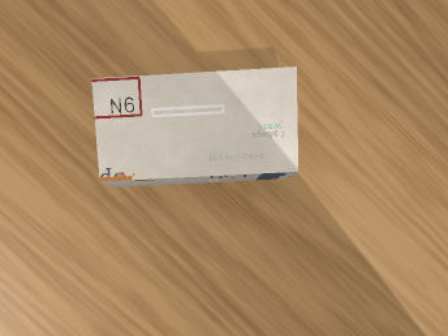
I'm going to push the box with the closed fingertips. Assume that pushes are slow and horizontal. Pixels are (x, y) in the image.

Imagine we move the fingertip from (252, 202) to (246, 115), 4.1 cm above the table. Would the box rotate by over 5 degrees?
Yes
